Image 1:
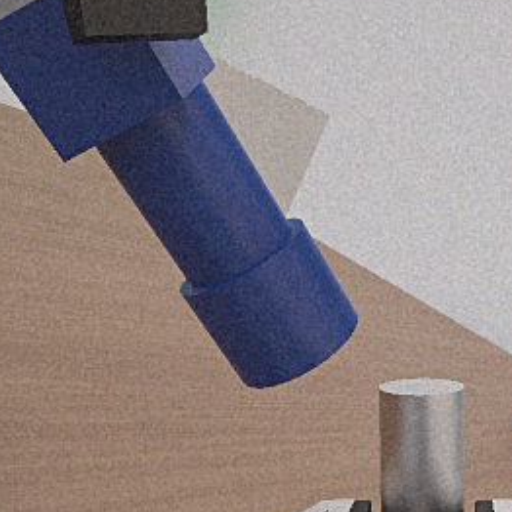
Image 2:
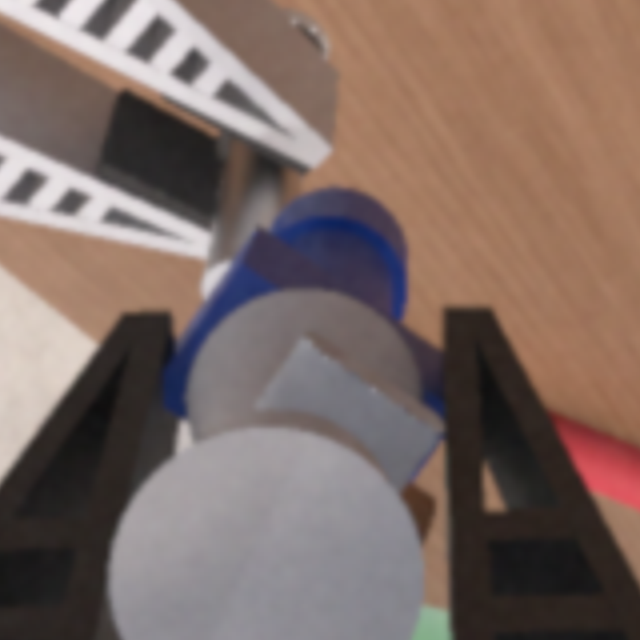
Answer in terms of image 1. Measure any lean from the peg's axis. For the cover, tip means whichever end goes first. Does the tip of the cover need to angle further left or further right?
Further left
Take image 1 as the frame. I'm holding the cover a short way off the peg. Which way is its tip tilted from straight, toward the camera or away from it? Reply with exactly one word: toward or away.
away
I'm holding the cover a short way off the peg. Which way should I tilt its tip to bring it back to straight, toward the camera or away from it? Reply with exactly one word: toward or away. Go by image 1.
toward
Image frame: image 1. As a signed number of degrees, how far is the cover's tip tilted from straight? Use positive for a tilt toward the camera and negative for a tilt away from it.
-17°
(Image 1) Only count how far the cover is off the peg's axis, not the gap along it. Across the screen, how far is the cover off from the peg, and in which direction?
16.1 mm to the left
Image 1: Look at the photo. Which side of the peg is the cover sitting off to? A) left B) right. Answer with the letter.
A
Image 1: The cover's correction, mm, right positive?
16.1 mm
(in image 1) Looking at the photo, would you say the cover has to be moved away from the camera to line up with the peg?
No
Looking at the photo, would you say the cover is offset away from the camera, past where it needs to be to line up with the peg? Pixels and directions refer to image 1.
Yes
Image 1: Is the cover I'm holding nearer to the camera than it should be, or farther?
It's farther than it should be.
